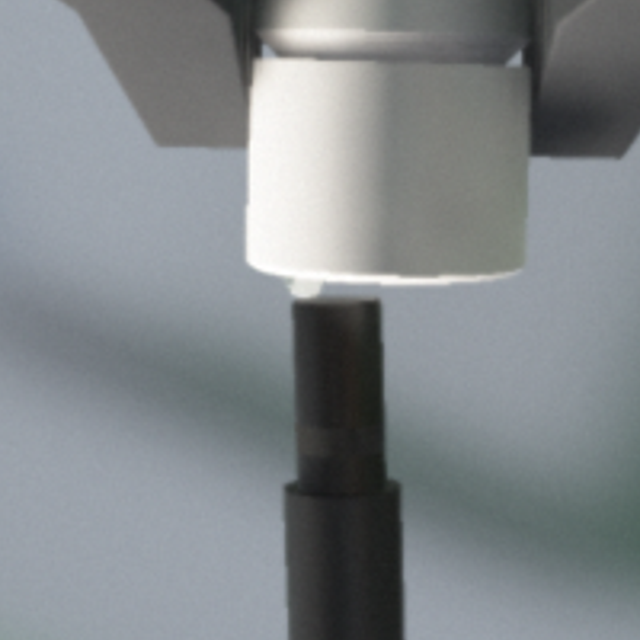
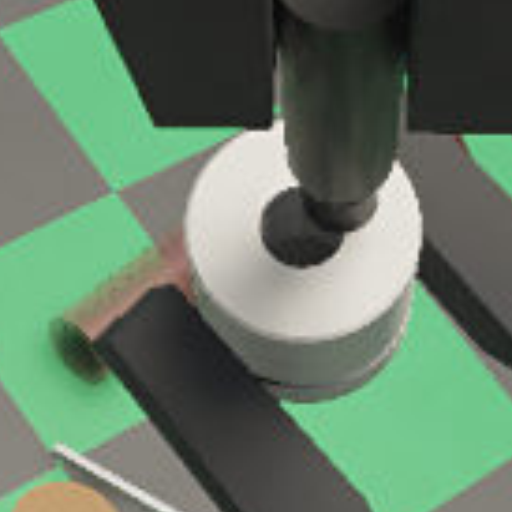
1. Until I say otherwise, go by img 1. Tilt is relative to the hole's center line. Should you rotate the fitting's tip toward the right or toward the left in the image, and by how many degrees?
Toward the right, 3.0°

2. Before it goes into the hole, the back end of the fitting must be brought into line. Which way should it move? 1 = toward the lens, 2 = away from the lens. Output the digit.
2

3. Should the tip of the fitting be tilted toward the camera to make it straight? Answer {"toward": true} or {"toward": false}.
{"toward": true}

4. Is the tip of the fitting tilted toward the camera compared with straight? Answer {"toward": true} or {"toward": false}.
{"toward": false}

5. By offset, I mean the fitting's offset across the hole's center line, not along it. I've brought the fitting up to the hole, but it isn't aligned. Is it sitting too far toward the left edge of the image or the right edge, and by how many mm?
The left edge, 4 mm

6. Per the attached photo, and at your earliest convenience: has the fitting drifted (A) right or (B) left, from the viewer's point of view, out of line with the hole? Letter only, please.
B

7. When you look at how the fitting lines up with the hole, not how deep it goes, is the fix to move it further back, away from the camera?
Yes

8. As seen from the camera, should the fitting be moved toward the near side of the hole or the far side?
far

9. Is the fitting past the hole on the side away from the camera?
No
